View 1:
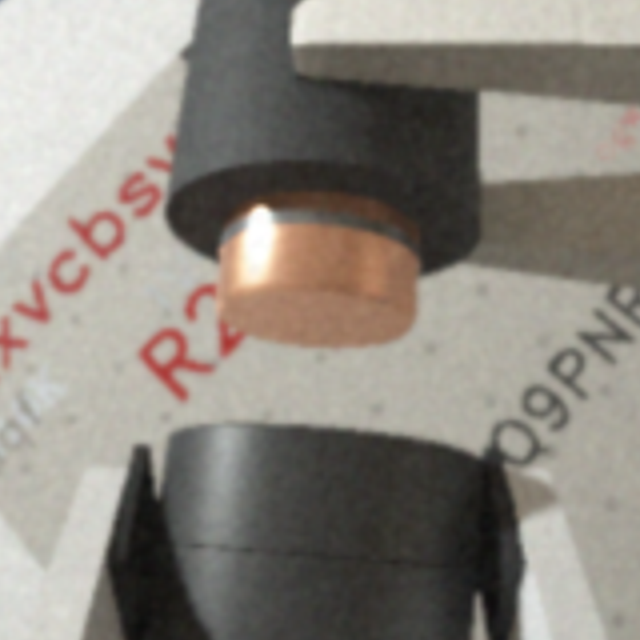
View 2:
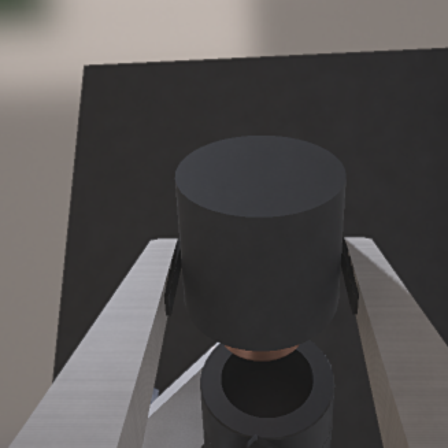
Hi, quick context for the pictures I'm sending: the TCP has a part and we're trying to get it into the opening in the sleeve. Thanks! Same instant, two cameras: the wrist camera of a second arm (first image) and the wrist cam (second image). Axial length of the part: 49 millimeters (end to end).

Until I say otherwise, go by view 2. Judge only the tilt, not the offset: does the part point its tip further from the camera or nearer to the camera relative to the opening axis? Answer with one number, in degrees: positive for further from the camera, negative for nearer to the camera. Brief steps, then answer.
Tip at (261, 326)
30 mm back along its center line: (261, 236)
If it were straight, that would be at (261, 237)
The difference has a component of 1.1 px further from the camera
At about 2.33 px/mm, that's 1.1 / 2.33 = 0.5 mm
Its tail end leans asin(0.5 / 30) = 1° that way, so its tip points nearer to the camera
So: -1
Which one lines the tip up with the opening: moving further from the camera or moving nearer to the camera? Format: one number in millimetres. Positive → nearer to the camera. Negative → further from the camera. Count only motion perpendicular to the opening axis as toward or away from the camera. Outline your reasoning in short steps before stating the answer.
View 2: tip at (261, 326), opening at (267, 376)
View 1: tip at (315, 322), opening at (324, 454)
Let g be the gap along the axis, d the offset away from view 2's camera, and s the offset to the right in view 2
s ≈ -1.5 mm
In view 2 it looks 12.5 mm out along the axis: 0.66 g + 0.75 d = 12.5
In view 1 it looks 16.3 mm out along the axis: 0.99 g - 0.01 d - 0.15 s = 16.3
Solving: g = 16.3 mm, d = 2.4 mm
So: 2.4
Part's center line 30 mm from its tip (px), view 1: (330, 114)
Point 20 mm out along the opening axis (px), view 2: (267, 323)
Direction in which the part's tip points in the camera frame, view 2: [0.01, 0.92, 0.39]
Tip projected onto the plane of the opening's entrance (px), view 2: (262, 369)
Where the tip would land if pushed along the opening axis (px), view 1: (303, 450)
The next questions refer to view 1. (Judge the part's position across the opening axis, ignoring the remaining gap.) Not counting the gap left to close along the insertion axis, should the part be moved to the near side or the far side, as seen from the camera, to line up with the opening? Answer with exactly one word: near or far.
far
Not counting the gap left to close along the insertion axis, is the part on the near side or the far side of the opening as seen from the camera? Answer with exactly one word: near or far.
near
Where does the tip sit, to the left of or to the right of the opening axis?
Left
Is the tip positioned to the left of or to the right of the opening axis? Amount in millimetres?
Left, 2.5 mm
